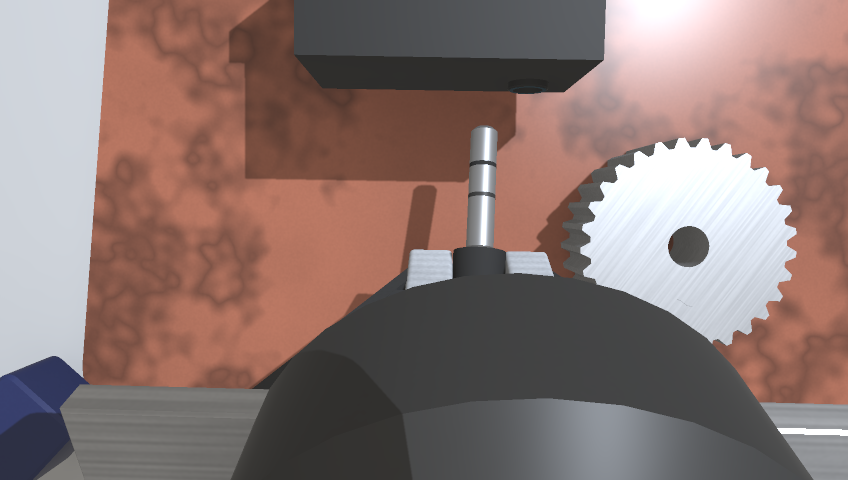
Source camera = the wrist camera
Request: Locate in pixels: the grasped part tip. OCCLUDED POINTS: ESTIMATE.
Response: [484, 128]
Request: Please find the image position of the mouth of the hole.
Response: [527, 90]
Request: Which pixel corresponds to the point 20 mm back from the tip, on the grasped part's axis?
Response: [481, 209]
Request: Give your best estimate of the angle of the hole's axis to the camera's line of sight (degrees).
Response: 79
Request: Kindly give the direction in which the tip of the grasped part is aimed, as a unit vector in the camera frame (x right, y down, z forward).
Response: [0.06, -0.98, 0.20]
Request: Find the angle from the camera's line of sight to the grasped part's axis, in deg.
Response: 68
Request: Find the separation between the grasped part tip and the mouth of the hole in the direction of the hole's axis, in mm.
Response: 9.2
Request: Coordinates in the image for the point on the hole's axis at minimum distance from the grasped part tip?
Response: [526, 129]
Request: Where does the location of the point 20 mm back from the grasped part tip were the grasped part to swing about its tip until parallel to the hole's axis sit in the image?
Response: [482, 212]
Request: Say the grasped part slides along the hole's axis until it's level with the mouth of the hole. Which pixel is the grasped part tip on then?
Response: [485, 90]
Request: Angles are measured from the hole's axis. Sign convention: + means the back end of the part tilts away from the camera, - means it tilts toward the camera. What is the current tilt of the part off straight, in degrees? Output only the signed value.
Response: -15
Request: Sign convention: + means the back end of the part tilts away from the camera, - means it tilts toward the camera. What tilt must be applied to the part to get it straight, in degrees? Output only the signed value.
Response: +15
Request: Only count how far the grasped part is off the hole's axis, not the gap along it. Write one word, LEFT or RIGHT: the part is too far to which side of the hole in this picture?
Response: LEFT
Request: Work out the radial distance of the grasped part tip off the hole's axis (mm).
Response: 10.1
